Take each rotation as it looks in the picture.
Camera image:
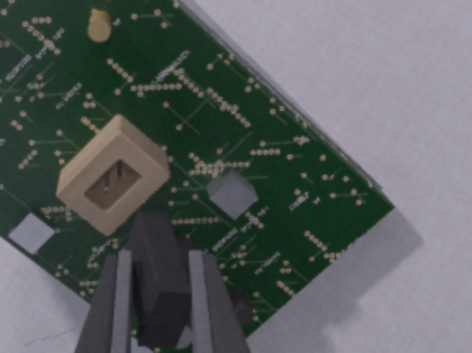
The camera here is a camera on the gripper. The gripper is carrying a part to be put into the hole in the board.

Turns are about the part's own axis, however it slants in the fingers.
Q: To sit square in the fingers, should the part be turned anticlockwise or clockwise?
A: Anticlockwise
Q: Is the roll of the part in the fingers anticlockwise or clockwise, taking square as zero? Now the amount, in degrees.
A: 19 degrees clockwise
